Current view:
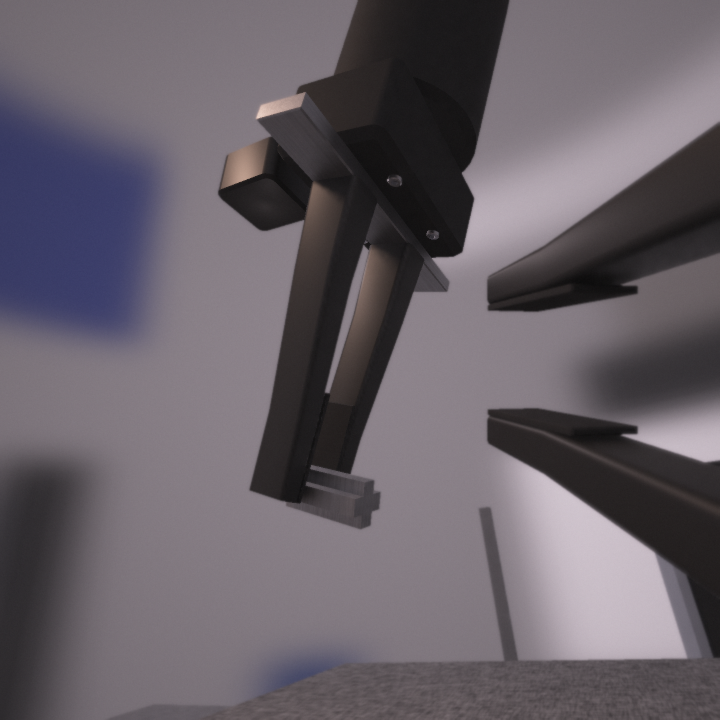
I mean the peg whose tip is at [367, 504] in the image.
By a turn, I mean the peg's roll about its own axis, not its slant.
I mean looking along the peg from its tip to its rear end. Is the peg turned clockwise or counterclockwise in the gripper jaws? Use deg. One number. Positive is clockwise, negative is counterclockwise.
-15
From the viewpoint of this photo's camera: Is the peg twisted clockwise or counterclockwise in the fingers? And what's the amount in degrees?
counterclockwise, 15°
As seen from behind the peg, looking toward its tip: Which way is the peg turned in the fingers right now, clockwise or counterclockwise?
clockwise
